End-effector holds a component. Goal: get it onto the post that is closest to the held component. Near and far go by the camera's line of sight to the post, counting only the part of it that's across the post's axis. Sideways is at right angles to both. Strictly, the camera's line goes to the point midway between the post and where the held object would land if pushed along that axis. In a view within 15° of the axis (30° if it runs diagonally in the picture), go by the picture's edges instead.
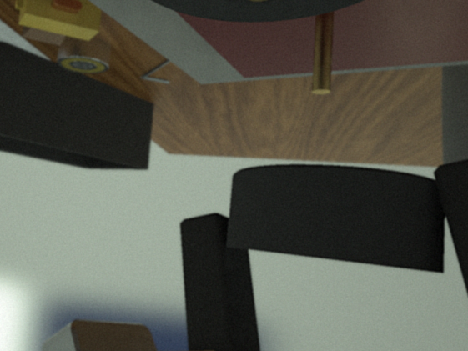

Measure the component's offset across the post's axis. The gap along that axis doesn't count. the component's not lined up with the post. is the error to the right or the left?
to the right
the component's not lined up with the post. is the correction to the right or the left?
to the left
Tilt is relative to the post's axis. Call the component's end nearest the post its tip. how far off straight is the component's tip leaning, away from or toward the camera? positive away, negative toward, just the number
+2°
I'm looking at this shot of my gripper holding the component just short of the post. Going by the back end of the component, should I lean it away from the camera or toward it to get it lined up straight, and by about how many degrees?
Away from the camera, 2°
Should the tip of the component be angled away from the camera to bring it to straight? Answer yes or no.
no
